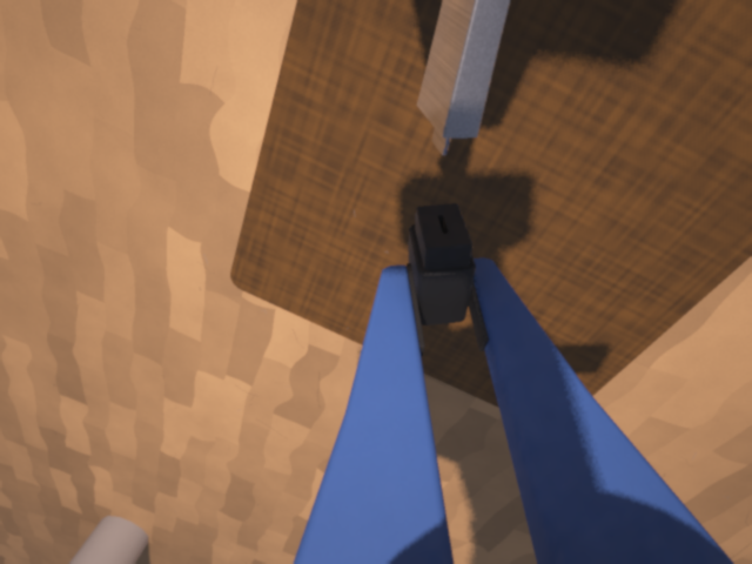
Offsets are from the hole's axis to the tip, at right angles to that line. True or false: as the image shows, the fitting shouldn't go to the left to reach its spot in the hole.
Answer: True
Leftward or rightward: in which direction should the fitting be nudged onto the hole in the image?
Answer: Rightward
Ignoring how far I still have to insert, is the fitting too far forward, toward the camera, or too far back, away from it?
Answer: It's too far forward.
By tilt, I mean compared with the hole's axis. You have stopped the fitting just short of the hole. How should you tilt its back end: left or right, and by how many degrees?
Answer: Left, 9°
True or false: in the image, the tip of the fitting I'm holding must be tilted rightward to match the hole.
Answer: True
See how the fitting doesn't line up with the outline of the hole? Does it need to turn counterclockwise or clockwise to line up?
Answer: clockwise
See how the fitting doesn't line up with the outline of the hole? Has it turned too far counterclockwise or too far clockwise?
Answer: counterclockwise
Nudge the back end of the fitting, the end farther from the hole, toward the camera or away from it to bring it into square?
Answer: Toward the camera
